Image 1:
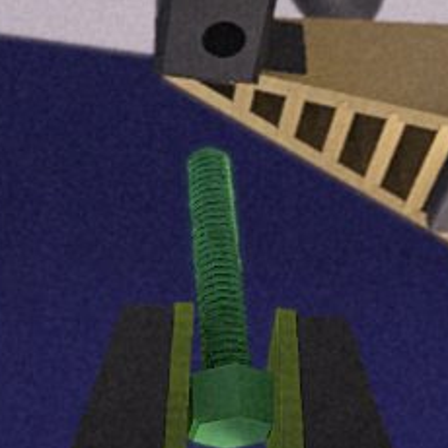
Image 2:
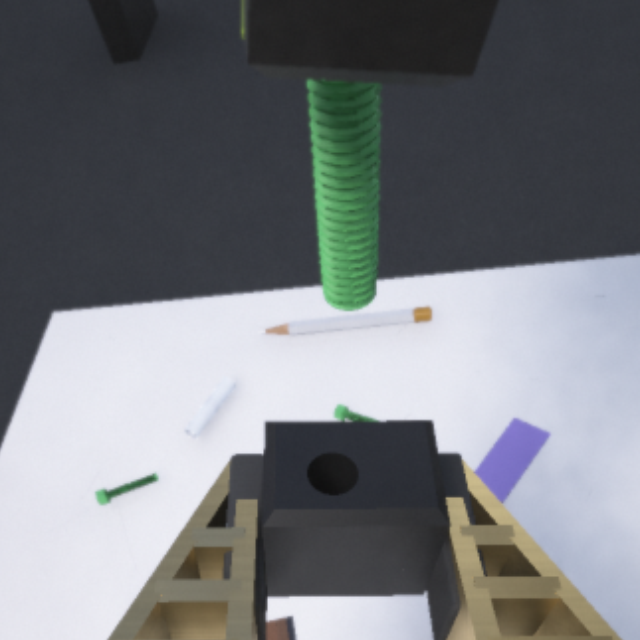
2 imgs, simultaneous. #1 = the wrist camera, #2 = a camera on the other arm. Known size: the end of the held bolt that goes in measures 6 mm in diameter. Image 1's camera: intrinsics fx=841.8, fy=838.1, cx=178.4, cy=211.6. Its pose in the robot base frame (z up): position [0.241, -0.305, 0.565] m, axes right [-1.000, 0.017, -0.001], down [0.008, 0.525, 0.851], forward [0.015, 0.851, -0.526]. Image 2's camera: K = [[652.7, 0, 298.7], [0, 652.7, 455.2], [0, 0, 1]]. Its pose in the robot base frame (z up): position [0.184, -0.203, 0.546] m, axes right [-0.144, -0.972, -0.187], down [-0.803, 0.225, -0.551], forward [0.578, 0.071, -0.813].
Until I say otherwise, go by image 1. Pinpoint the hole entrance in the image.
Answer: [223, 40]

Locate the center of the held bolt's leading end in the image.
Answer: [207, 160]

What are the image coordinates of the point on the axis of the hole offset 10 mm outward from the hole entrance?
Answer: [225, 77]

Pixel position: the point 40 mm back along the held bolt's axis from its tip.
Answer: [232, 431]

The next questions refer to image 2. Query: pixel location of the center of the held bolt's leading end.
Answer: [349, 292]

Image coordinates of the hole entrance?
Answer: [332, 473]

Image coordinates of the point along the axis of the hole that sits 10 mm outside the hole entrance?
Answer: [336, 430]

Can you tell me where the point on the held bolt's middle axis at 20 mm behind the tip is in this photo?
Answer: [345, 115]

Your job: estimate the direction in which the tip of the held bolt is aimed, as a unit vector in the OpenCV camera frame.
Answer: [0.09, 0.53, 0.84]

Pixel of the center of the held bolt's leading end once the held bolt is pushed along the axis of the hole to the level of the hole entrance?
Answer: [335, 454]

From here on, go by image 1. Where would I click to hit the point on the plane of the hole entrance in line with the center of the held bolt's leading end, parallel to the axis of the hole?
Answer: [204, 35]

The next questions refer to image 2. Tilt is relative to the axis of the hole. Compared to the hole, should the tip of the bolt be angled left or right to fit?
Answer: Left.

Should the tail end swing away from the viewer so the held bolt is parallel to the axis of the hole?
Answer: Yes

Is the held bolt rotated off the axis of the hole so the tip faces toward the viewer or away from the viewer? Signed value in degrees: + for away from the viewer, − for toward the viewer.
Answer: 4.3

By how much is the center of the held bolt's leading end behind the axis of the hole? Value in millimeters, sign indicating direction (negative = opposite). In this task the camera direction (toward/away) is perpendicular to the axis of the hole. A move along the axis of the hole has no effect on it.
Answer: 3

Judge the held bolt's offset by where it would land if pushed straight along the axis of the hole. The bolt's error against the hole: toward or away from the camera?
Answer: Away
